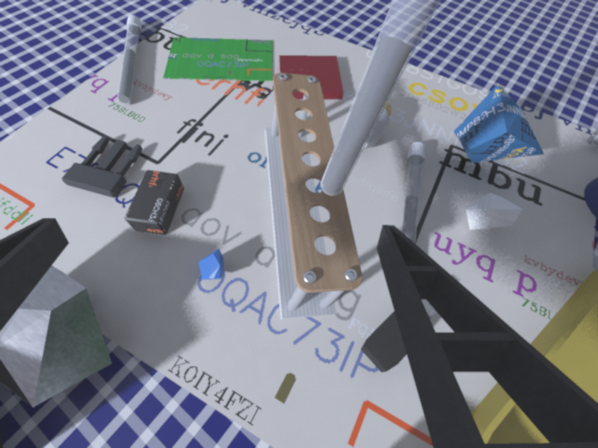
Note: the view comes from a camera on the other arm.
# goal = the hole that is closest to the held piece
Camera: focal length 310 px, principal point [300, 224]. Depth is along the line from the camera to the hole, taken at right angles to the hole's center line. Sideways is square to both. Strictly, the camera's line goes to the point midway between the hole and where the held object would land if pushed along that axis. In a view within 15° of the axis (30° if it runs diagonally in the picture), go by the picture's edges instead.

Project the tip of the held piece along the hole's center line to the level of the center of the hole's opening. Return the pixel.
[317, 218]
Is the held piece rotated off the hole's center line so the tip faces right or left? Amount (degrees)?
0 deg
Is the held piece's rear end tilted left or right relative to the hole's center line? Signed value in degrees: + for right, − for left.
0
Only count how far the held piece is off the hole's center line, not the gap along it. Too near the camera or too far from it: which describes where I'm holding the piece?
Too near the camera.
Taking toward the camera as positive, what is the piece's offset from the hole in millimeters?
3.5 mm
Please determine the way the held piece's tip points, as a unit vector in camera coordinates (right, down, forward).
[-0.18, 0.48, 0.86]
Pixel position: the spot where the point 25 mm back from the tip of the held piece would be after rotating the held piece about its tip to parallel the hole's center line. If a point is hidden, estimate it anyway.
[352, 140]
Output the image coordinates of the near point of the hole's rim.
[316, 221]
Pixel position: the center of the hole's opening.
[320, 212]
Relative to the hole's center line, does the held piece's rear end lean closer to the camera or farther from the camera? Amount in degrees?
0 deg
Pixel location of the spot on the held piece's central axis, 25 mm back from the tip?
[352, 140]
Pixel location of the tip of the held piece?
[331, 187]
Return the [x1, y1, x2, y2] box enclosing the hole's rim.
[309, 203, 330, 222]
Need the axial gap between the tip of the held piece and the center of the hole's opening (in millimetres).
23.9
